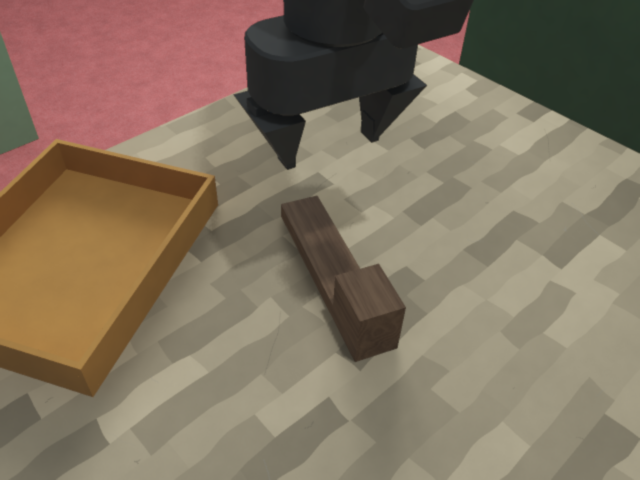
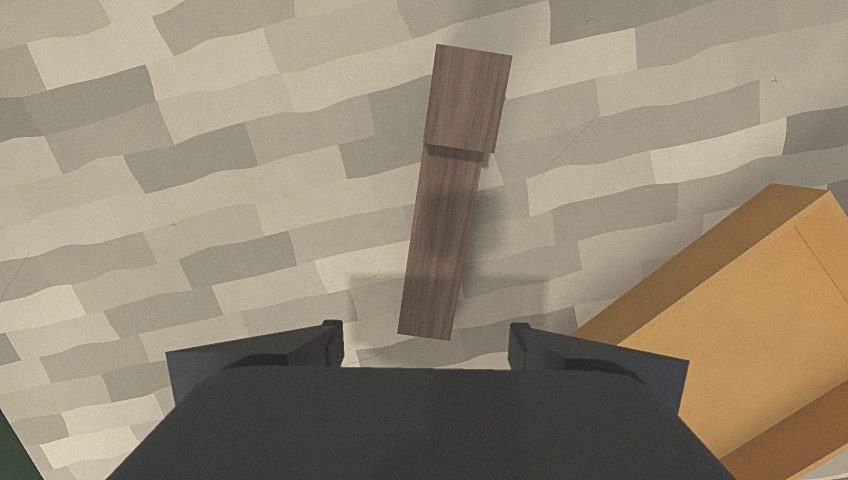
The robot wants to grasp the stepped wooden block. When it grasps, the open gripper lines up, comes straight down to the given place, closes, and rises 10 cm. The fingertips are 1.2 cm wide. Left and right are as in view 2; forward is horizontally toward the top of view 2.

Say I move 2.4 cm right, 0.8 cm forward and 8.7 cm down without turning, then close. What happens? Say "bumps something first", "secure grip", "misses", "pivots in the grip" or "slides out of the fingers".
bumps something first

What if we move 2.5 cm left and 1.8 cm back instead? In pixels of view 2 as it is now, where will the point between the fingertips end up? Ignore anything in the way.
(356, 384)

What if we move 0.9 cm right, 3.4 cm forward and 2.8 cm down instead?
(448, 226)

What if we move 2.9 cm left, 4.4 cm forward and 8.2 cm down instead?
(371, 182)

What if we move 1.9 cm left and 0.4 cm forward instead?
(370, 328)

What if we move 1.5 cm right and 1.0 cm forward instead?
(470, 312)

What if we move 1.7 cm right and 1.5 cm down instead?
(469, 319)

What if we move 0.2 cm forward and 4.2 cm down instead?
(426, 288)

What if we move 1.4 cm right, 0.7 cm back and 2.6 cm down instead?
(461, 323)
